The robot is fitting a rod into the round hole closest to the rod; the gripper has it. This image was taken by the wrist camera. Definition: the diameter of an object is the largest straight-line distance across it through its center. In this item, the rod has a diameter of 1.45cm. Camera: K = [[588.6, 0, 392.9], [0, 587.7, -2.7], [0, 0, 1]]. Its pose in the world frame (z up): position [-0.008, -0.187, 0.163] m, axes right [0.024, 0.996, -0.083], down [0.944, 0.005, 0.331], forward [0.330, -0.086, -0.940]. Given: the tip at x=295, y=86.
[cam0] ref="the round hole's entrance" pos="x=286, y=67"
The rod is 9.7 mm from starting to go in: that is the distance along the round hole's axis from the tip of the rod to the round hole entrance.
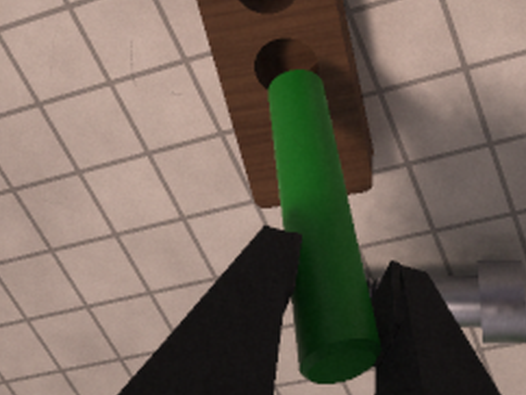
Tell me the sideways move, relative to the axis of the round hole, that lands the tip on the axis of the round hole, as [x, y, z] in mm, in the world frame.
[-1.2, -3.4, 0.4]

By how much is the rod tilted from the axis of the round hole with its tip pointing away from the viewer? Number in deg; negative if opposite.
-14

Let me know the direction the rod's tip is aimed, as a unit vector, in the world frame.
[-0.29, -0.31, -0.90]

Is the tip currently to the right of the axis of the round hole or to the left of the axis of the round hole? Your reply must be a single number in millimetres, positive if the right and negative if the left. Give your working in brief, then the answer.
Tip at x=295, y=86, round hole at x=286, y=67
Gap along the axis ≈ 9.7 mm
Pushed straight in, it lands at x=299, y=71
Its miss has a component of 13.1 px to the right
Scale that way ≈ 3.58 px/mm
Offset = 13.1 / 3.58 = 3.7 mm
Answer: +3.7

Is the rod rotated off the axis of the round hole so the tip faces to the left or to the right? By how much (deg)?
left, 17°

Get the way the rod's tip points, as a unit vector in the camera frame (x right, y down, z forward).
[-0.25, -0.58, 0.78]
